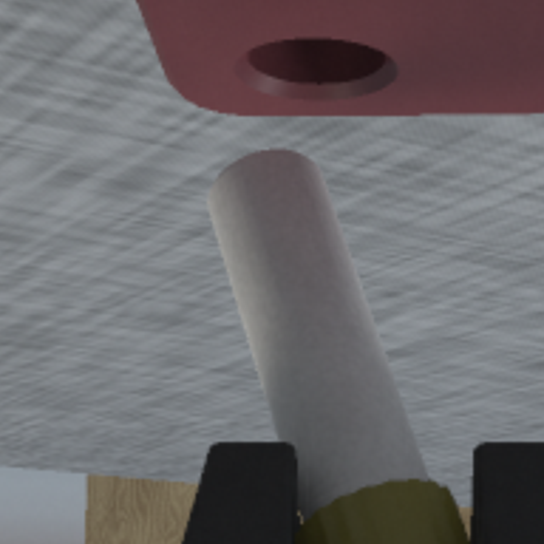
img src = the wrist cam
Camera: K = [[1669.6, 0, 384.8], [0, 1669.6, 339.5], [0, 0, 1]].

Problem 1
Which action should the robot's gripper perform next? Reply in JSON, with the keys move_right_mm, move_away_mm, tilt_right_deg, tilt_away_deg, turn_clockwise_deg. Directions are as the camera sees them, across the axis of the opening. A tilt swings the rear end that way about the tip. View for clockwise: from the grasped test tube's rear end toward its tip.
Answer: {"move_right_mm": 5.2, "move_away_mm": -1.5, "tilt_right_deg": -15, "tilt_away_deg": 20, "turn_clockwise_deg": 0}
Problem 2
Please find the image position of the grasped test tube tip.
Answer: [263, 184]
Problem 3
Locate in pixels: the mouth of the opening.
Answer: [316, 70]
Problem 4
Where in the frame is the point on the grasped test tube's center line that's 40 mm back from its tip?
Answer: [375, 528]
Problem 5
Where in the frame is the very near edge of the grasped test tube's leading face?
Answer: [257, 151]
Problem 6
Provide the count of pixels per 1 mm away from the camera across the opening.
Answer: 3.7
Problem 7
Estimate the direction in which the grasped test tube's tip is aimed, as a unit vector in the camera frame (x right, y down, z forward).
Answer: [-0.29, -0.81, 0.51]
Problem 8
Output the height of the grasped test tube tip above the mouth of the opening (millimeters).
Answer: 11.8 mm
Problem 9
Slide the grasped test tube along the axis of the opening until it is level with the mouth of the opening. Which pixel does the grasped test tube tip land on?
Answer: [265, 75]
